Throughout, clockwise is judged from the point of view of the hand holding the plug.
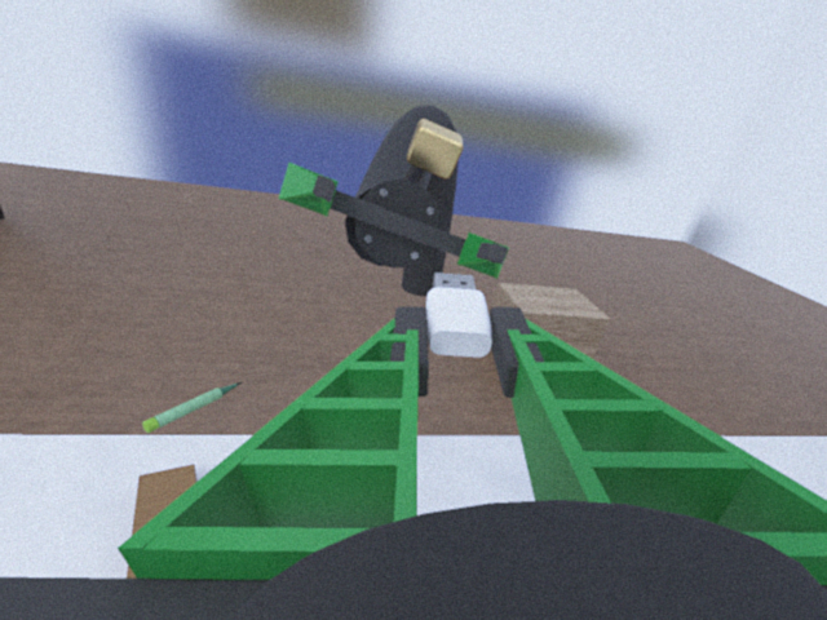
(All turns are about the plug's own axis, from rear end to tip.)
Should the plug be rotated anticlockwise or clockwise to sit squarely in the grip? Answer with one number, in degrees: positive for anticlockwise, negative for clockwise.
4
